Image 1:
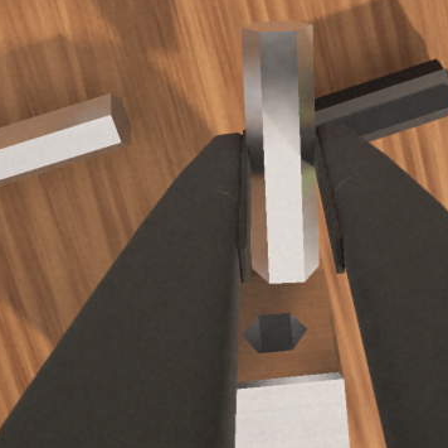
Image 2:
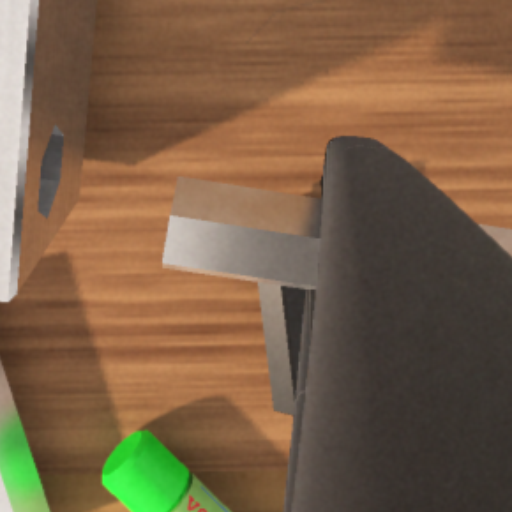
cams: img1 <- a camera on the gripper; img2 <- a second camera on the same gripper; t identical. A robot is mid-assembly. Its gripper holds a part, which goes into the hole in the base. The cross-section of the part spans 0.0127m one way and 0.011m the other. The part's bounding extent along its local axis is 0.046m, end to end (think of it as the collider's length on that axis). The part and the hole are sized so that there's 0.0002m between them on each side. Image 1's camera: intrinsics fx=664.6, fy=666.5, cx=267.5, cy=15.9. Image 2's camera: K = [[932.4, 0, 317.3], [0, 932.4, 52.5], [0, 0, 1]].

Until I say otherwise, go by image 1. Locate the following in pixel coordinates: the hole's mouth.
(274, 332)
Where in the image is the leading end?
(285, 266)
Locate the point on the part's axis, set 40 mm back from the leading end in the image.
(278, 58)
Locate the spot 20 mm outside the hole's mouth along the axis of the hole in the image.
(265, 240)
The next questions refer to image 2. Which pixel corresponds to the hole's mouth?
(51, 171)
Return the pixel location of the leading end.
(170, 222)
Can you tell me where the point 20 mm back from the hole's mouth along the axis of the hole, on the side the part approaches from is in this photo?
(203, 189)
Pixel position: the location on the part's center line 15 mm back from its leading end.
(284, 240)
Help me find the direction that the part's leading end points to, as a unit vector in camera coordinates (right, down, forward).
[-0.98, -0.17, -0.10]
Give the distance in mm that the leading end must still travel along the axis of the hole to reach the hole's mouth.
16.5 mm
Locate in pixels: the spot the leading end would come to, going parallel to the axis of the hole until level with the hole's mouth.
(41, 207)
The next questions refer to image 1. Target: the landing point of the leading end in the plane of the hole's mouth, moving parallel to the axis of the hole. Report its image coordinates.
(293, 343)
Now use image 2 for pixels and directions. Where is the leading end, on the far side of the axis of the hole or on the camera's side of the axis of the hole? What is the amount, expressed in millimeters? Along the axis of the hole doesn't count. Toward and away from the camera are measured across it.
Camera's side, 2.3 mm
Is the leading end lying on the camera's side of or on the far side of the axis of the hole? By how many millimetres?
Camera's side, 2.3 mm
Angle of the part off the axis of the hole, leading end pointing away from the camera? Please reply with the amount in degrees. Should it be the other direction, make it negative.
-4
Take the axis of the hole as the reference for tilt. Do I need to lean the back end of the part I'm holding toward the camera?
Yes.
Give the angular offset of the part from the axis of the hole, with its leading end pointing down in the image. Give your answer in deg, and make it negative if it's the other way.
-2
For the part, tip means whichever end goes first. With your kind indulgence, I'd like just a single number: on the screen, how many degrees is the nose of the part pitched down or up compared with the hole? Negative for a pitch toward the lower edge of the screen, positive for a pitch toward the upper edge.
+2°
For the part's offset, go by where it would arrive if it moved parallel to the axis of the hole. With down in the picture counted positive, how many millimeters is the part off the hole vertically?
4.6 mm
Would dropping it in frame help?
No
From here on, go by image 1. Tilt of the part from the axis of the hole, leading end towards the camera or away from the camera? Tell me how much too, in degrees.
Towards, 2°
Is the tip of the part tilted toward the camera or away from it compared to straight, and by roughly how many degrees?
Toward the camera, 2°
